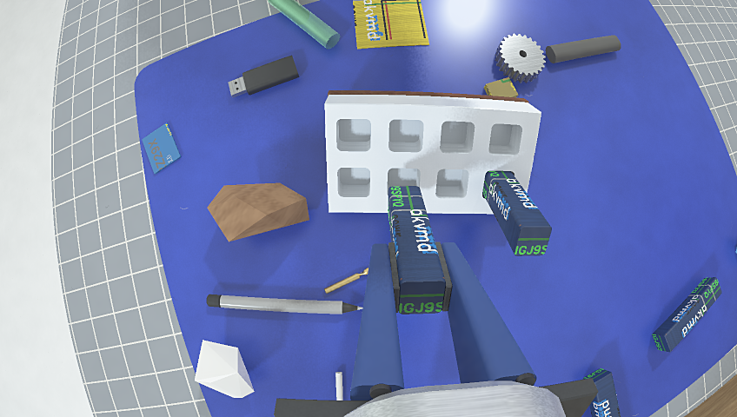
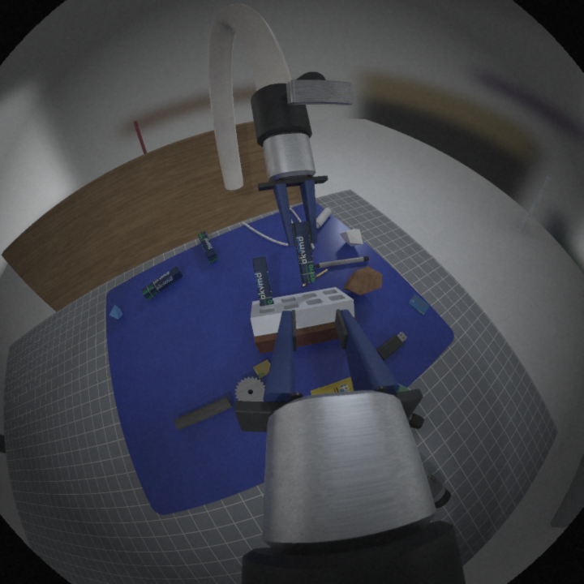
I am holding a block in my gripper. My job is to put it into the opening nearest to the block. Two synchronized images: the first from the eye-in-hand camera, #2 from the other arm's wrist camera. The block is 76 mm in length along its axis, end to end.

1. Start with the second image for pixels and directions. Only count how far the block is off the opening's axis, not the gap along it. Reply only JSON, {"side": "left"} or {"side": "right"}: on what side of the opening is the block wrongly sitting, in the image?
{"side": "right"}

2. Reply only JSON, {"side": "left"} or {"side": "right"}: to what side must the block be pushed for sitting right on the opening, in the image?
{"side": "left"}

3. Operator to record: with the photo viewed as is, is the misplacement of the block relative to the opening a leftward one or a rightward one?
Rightward
